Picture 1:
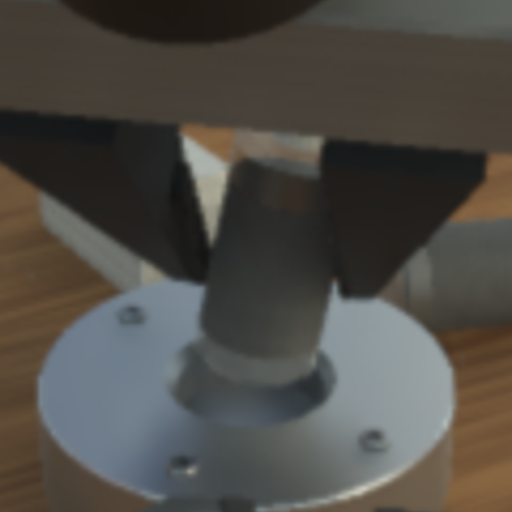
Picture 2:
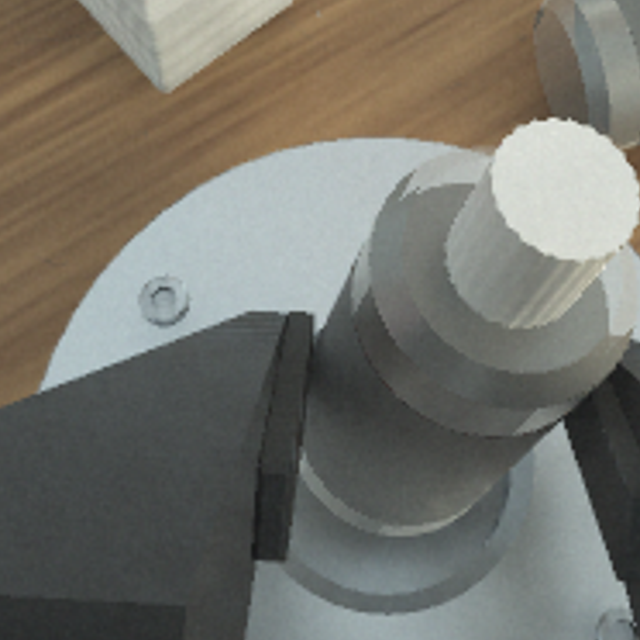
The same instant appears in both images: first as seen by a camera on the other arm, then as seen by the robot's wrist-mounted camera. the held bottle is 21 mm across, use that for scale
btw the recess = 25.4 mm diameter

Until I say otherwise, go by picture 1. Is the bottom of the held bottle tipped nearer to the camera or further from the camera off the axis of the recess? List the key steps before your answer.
If it were straight, the held bottle would be seen about 56° from end-on
It's seen about 61° from end-on
Its upper end leans 61 - 56 = 5° further from the camera, so its bottom points nearer to the camera
Answer: nearer
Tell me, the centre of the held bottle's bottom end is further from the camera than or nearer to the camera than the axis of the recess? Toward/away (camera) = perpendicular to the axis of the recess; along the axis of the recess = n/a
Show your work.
Bottom at [252, 360], recess at [250, 376]
Gap along the axis ≈ 1.8 mm
Pushed straight in, it lands at [252, 369]
Its miss has a component of 6.9 px further from the camera
Scale that way ≈ 3.32 px/mm
Offset = 6.9 / 3.32 = 2.1 mm
Answer: further
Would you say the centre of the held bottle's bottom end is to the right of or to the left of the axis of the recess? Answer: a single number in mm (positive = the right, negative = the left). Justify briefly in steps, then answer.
Bottom at [252, 360], recess at [250, 376]
Gap along the axis ≈ 1.8 mm
Pushed straight in, it lands at [252, 369]
Its miss has a component of 2.1 px to the right
Scale that way ≈ 5.85 px/mm
Offset = 2.1 / 5.85 = 0.4 mm
Answer: 0.4
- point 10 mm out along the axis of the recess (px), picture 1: [251, 326]
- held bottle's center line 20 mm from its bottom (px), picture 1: [274, 257]
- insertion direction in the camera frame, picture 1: [-0.02, 0.87, 0.49]
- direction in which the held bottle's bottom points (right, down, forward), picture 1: [-0.20, 0.89, 0.41]
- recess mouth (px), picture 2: [388, 457]
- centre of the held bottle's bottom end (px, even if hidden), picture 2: [390, 432]
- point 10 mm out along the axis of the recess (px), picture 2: [394, 436]
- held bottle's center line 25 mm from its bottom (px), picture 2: [455, 342]
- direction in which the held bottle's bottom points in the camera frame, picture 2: [-0.24, 0.50, 0.83]
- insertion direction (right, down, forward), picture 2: [-0.08, 0.43, 0.90]
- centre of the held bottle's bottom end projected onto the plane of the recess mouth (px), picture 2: [389, 435]
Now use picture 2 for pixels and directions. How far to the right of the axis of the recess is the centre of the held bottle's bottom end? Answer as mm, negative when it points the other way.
0.1
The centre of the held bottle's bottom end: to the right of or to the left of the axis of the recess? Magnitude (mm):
0.1 mm right
